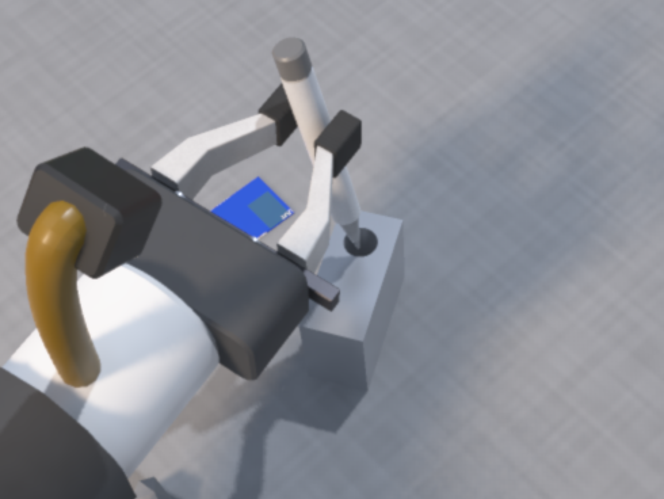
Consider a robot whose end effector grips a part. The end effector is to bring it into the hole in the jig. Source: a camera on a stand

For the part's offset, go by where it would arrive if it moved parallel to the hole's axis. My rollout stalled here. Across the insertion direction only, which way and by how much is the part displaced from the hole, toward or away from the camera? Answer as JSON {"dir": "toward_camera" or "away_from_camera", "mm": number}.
{"dir": "toward_camera", "mm": 5.4}

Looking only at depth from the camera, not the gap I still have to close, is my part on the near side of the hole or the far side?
It's on the near side.
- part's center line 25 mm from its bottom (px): (346, 212)

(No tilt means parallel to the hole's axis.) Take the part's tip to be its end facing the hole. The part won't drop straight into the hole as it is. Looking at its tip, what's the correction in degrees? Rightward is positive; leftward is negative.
-9°
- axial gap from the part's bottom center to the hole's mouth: 4.3 mm
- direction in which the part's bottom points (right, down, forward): [0.24, 0.60, 0.76]
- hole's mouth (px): (360, 242)
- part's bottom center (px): (358, 247)
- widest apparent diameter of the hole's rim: 35 px
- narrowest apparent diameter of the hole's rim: 29 px
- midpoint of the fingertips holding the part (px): (323, 112)
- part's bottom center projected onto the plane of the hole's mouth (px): (358, 252)

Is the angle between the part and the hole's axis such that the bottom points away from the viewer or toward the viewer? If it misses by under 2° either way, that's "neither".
toward

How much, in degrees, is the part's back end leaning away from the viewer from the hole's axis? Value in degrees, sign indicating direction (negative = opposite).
7
